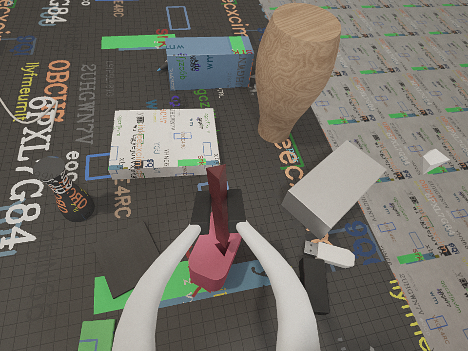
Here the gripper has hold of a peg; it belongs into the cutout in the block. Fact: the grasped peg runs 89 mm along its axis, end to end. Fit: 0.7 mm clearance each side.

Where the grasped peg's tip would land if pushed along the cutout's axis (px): (222, 246)
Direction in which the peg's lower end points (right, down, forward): [0.01, 0.59, 0.81]
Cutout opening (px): (223, 247)

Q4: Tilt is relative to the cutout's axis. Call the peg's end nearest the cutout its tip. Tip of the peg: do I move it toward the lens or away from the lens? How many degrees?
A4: Away from the lens, 2°

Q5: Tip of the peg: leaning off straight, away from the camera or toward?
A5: Toward
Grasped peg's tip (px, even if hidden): (223, 241)

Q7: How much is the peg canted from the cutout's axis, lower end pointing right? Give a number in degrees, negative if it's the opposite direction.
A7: 6

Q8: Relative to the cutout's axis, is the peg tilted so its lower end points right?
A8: Yes
